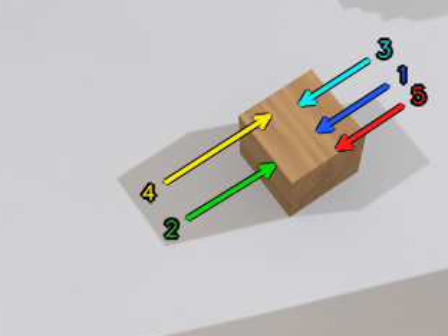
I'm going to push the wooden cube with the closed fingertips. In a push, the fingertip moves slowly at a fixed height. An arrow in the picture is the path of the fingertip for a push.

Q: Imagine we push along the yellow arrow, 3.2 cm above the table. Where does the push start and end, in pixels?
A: From [166, 182] to [268, 116]

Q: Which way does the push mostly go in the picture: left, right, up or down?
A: right

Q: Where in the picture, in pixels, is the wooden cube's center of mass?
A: [300, 144]

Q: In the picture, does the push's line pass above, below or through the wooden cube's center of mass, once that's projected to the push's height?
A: Above it

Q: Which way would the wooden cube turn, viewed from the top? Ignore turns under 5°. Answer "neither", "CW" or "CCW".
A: CW
